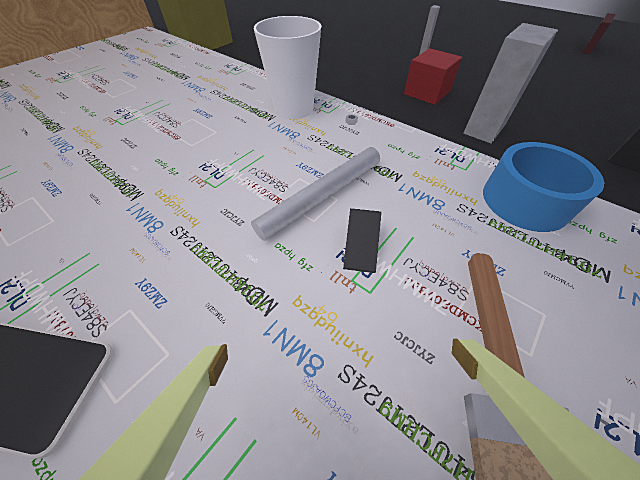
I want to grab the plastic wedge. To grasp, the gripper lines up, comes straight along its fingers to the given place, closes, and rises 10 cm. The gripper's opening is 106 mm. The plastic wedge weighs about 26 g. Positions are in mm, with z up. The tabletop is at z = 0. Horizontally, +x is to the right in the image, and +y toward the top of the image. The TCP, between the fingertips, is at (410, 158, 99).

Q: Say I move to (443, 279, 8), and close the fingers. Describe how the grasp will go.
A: It's held firmly, and lifts cleanly.

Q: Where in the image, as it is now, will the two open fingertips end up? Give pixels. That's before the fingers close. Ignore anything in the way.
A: (309, 252) and (416, 249)

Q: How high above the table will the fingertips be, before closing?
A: 8 mm

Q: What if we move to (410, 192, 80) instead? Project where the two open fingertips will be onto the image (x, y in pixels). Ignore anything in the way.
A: (247, 302) and (424, 298)

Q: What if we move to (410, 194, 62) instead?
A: (253, 311) and (415, 307)

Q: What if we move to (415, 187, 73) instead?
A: (256, 315) and (430, 311)

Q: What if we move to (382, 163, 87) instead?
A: (181, 348) and (386, 343)
